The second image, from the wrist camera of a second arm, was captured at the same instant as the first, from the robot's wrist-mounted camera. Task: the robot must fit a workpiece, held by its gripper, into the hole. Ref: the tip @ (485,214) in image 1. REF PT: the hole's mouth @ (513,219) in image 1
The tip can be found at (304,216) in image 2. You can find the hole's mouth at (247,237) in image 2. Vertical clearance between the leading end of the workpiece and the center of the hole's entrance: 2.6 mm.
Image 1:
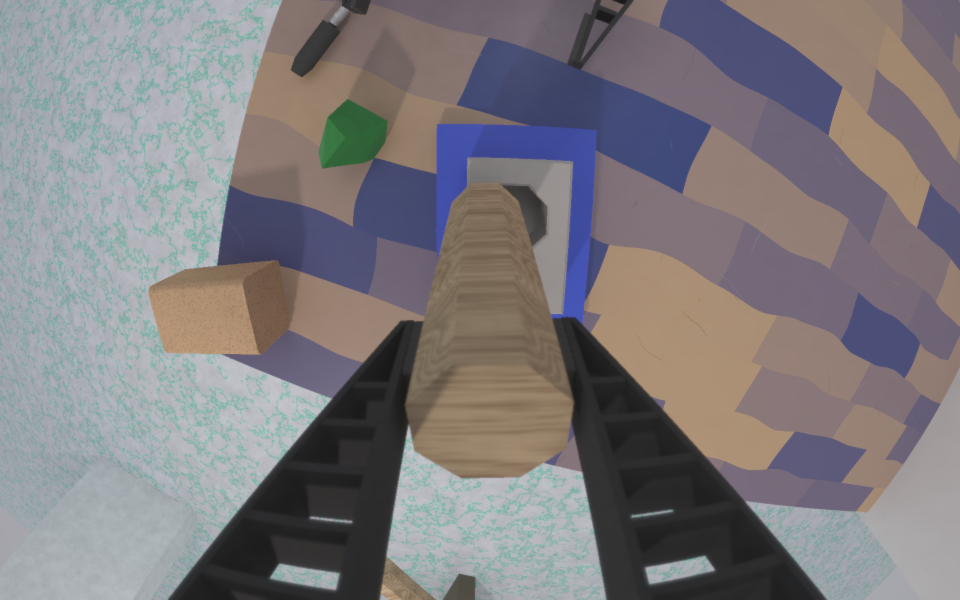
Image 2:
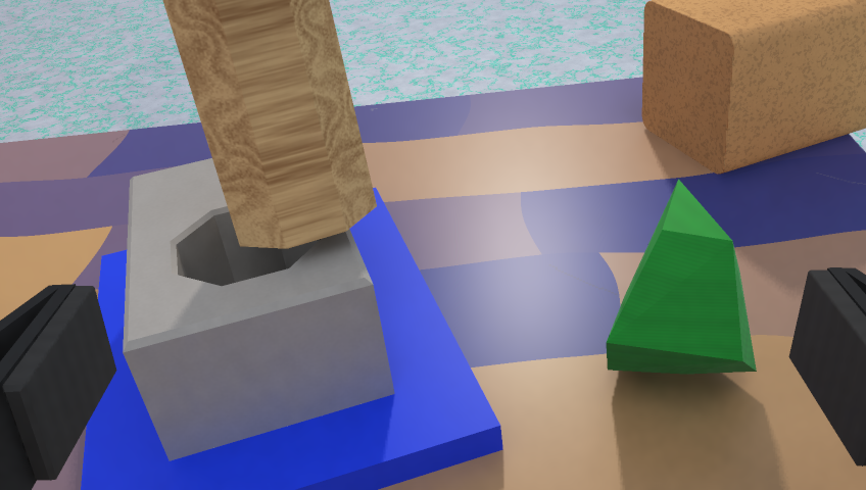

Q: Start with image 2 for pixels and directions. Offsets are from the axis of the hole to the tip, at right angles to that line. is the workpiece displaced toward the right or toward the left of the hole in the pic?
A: toward the right
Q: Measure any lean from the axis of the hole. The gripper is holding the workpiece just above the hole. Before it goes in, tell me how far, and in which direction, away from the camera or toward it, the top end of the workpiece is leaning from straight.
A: 9 degrees, away from the camera
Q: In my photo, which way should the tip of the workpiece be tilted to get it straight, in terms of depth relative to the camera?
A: Away from the camera
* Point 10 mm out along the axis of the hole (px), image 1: (515,222)
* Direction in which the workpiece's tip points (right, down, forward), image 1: [0.01, -0.48, 0.88]
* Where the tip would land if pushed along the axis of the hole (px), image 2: (307,227)
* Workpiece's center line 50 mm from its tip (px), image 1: (486,258)
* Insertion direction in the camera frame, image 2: [0.12, 0.83, 0.54]
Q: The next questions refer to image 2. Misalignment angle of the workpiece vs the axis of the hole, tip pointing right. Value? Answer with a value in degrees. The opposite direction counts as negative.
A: 1
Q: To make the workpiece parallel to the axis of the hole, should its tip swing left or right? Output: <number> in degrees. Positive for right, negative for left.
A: -1
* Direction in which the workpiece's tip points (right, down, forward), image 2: [0.18, 0.89, 0.41]
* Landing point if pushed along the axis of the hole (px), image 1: (485,214)
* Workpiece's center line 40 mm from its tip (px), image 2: (253,28)
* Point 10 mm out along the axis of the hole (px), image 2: (235,197)
